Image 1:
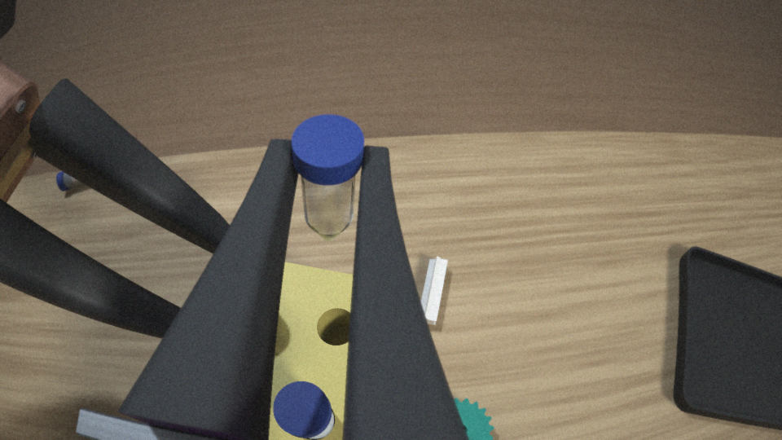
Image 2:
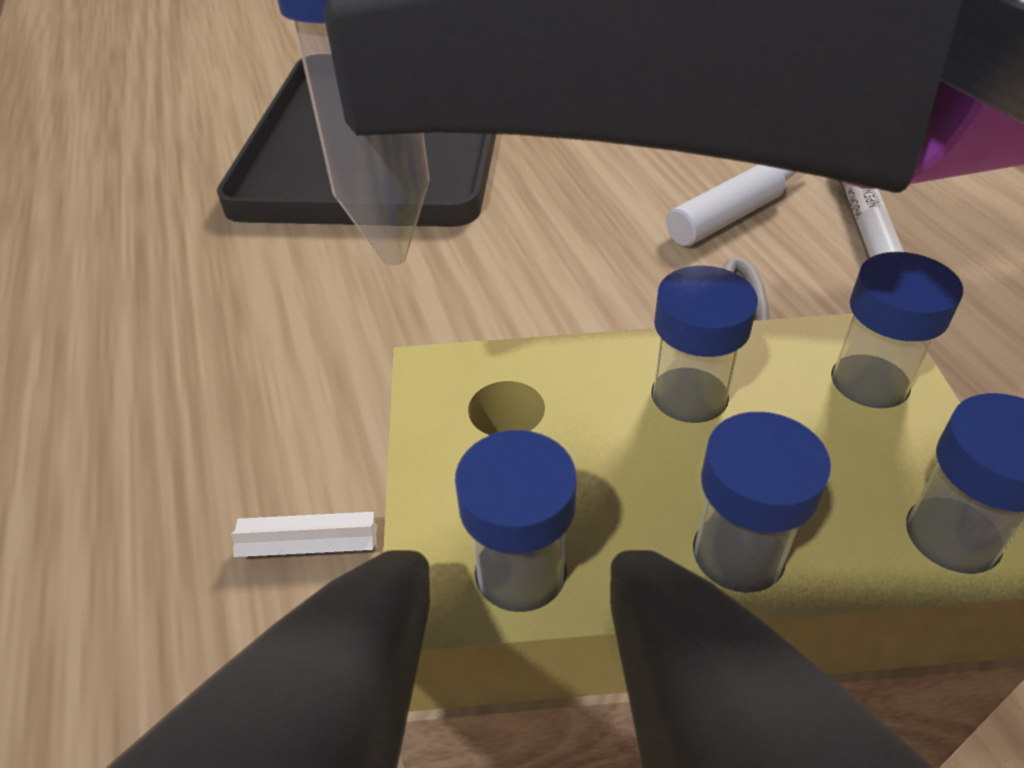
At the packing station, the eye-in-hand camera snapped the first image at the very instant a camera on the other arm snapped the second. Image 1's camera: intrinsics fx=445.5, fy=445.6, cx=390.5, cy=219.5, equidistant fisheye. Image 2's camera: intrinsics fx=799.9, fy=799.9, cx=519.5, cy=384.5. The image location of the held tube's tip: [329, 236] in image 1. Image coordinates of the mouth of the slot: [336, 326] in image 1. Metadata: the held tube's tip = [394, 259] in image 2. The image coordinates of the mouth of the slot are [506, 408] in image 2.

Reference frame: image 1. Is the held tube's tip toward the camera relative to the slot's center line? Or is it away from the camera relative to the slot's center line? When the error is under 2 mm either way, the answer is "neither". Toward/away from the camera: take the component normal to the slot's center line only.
away
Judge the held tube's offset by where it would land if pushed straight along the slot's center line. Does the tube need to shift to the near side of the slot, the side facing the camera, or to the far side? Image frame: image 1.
near
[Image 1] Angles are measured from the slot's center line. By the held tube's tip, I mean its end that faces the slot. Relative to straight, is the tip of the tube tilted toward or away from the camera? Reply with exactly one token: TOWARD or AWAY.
AWAY
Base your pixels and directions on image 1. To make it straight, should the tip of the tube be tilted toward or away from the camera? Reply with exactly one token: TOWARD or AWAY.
TOWARD
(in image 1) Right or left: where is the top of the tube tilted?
right
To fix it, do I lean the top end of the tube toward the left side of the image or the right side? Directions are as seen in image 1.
Left side
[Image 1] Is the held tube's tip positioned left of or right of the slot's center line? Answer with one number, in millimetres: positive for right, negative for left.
6
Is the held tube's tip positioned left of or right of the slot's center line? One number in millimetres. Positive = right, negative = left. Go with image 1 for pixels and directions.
6
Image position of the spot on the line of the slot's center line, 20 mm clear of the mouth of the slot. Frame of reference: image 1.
[330, 307]
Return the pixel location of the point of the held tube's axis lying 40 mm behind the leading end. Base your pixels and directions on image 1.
[328, 155]
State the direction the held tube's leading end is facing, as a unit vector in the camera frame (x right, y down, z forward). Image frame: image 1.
[-0.11, 0.54, 0.83]
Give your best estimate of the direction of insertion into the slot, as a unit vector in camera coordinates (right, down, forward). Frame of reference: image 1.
[-0.01, 0.55, 0.84]
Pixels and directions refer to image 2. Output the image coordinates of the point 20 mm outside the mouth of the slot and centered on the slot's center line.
[501, 334]
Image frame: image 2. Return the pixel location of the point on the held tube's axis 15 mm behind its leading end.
[379, 173]
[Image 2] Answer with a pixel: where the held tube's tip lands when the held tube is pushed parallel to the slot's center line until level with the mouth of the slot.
[423, 423]
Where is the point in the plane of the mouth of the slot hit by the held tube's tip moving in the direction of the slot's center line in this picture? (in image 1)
[340, 287]
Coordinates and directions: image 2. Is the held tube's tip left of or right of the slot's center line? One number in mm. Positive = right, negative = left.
-17
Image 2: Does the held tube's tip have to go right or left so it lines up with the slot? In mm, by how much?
right, 17 mm
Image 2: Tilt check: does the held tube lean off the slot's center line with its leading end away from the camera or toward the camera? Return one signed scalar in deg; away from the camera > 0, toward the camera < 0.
-6
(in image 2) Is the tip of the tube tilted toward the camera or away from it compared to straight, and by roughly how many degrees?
Toward the camera, 6°
